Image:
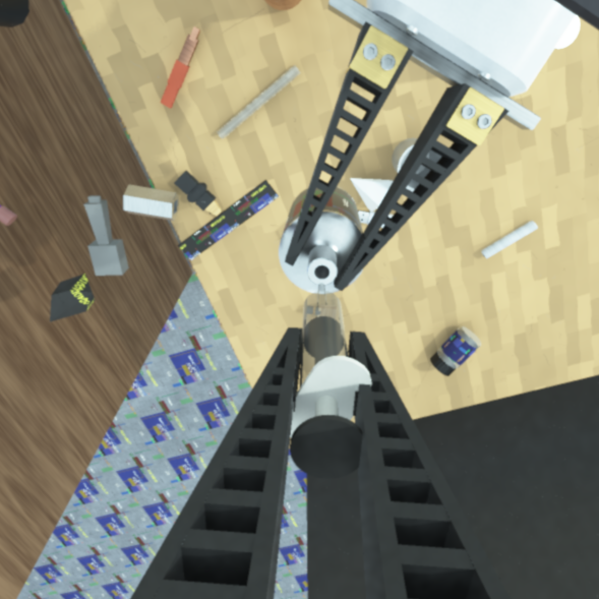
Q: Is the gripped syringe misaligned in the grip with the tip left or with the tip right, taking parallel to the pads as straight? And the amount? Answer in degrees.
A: left, 2°
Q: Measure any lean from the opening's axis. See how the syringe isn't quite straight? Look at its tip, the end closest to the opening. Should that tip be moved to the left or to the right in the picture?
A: Right
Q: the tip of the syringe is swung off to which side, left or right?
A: left
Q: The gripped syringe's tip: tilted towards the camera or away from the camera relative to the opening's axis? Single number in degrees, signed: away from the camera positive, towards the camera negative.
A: 1
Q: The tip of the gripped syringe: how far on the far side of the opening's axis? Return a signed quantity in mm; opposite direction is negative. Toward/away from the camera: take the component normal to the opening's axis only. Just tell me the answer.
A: -1.3
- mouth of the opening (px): (322, 272)
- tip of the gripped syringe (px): (321, 286)
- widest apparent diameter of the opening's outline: 15 px
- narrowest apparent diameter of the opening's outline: 14 px
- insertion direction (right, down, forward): [0.05, -0.39, 0.92]
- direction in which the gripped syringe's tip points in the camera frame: [0.02, -0.37, 0.93]
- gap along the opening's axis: 17.5 mm
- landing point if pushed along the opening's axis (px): (321, 269)
